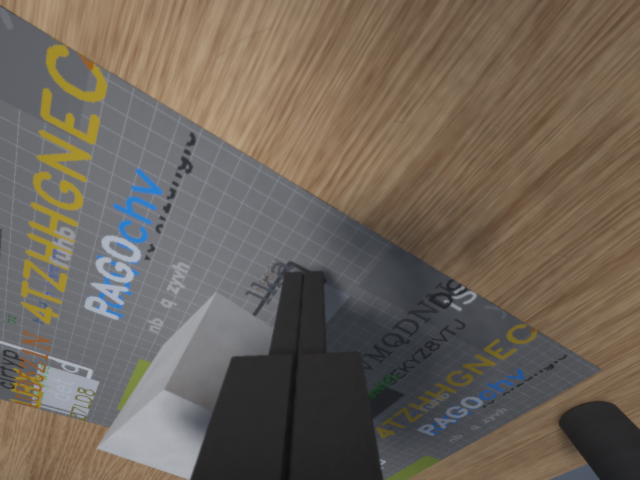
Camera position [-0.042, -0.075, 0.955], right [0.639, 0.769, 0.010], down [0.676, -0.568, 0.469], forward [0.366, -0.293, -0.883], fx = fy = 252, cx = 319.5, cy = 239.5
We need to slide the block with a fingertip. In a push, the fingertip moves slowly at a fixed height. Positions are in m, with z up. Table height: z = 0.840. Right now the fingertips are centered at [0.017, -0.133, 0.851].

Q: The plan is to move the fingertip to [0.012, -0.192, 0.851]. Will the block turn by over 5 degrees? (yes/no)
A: yes

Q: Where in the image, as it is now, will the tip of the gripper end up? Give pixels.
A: [221, 333]

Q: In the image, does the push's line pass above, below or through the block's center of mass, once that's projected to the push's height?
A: Above it

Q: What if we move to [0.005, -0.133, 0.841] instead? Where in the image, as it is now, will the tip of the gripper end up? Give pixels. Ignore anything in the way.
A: [290, 259]

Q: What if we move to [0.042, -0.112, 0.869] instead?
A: [373, 319]
